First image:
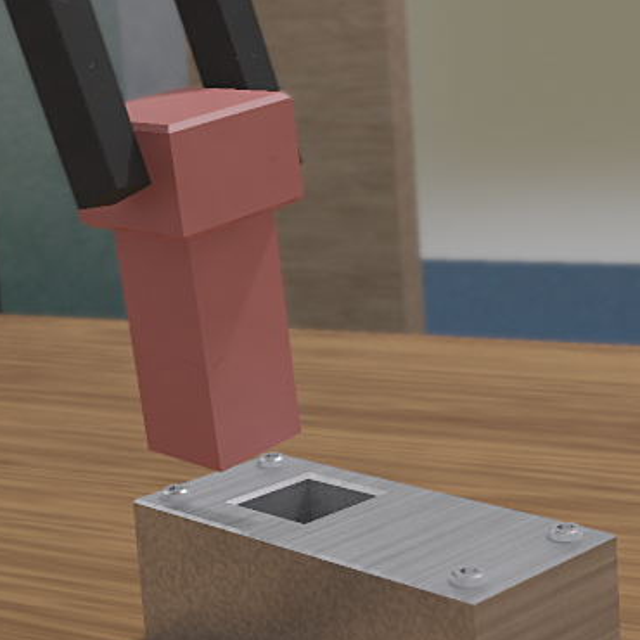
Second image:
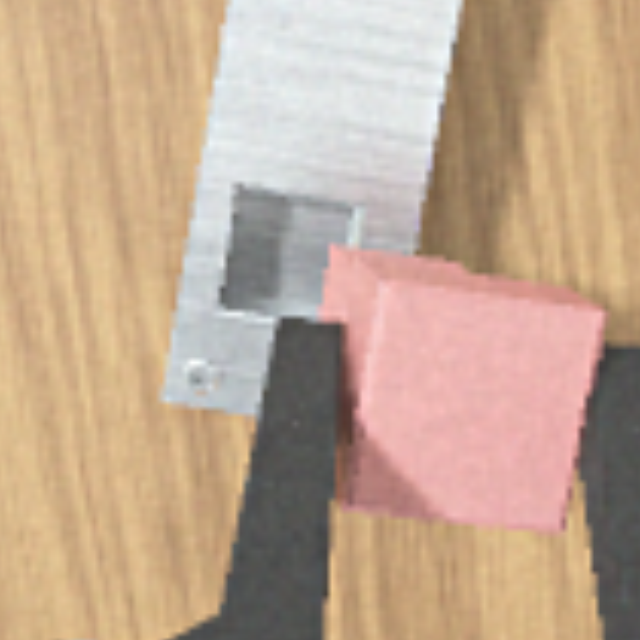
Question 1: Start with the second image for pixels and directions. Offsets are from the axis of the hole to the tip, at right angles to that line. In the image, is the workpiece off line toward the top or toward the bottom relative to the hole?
Toward the bottom
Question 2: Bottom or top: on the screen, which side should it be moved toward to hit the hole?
top
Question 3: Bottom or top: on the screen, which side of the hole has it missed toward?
bottom
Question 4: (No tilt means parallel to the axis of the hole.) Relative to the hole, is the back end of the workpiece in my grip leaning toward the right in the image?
Yes
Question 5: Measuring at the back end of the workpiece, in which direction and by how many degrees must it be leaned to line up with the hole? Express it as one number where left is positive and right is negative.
+7°
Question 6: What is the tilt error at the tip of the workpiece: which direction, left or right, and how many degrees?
Left, 7°
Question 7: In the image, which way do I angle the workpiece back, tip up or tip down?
Tip up
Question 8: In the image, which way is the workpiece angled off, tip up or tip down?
Tip down
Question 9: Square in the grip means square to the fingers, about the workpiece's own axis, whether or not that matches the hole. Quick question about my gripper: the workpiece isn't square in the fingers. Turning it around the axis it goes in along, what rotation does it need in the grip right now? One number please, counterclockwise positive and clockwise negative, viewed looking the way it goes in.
4°
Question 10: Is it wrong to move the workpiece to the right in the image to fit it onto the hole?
Yes
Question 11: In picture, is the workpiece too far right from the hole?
Yes
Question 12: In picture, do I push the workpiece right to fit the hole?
No
